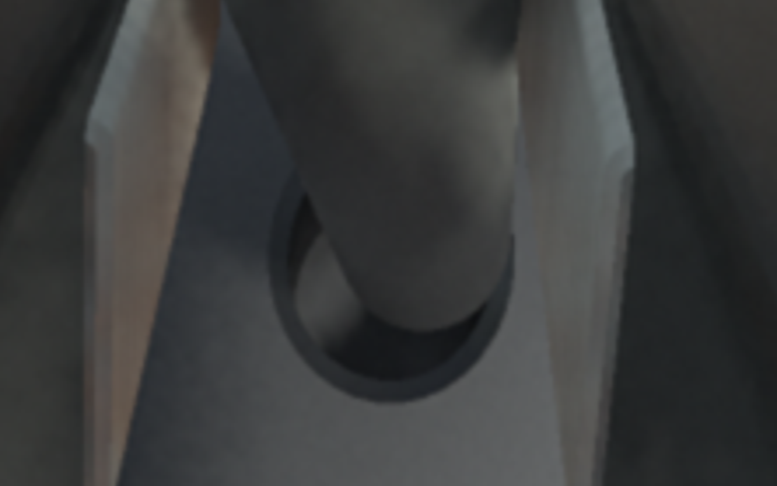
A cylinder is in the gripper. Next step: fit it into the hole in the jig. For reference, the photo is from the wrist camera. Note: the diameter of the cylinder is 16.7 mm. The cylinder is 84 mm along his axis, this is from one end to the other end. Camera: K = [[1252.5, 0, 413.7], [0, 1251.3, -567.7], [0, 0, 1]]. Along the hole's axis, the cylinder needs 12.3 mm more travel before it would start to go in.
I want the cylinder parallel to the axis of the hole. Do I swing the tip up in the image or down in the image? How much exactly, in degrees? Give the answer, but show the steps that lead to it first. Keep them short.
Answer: Tip at (422, 221)
50 mm back along its center line: (389, 41)
If it were straight, that would be at (461, 46)
The difference has a component of 5.1 px up in the image
At about 16.63 px/mm, that's 5.1 / 16.63 = 0.3 mm
Its top leans asin(0.3 / 50) = 0° that way
Final answer: 0 degrees
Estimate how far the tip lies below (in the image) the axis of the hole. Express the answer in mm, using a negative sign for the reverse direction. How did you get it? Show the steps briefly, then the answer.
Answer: Tip at (422, 221), hole at (391, 248)
Gap along the axis ≈ 12.3 mm
Pushed straight in, it lands at (416, 248)
Its miss has a component of 0.0 px down in the image
Scale that way ≈ 11.73 px/mm
Offset = 0.0 / 11.73 = 0.0 mm
Final answer: 0.0
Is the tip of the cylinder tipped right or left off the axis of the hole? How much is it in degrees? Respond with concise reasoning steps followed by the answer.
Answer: Tip at (422, 221)
50 mm back along its center line: (389, 41)
If it were straight, that would be at (461, 46)
The difference has a component of 71.7 px left
At about 15.62 px/mm, that's 71.7 / 15.62 = 4.6 mm
Its top leans asin(4.6 / 50) = 5° that way, so its tip points right
Final answer: Right, 5 degrees
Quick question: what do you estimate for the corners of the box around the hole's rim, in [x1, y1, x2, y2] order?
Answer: [287, 133, 495, 377]
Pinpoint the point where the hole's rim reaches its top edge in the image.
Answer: (393, 132)
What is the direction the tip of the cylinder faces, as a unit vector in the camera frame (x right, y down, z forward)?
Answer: [0.05, 0.69, 0.73]
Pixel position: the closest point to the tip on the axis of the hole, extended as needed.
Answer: (396, 221)
